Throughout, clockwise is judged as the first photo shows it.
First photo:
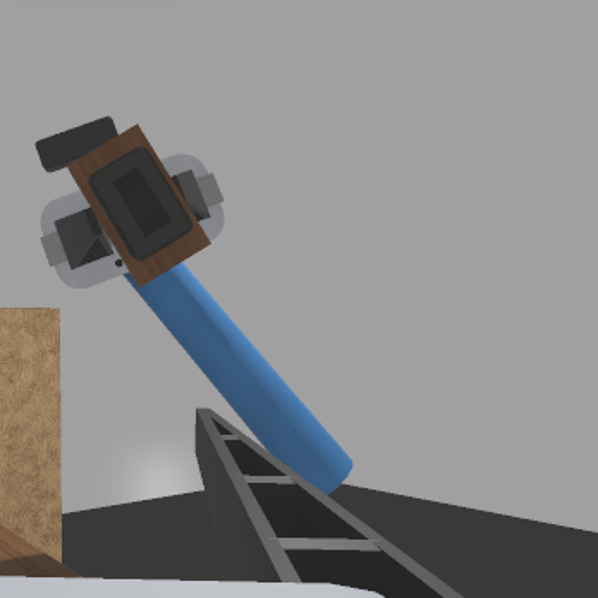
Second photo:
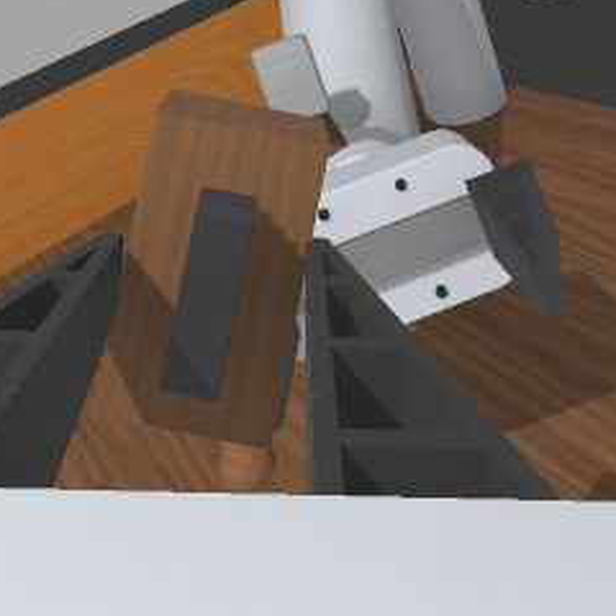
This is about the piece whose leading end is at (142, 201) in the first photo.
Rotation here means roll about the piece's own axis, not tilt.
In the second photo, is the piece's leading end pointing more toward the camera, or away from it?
Away
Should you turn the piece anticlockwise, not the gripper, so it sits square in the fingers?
No
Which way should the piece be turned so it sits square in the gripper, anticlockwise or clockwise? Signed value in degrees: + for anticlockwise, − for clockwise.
-10
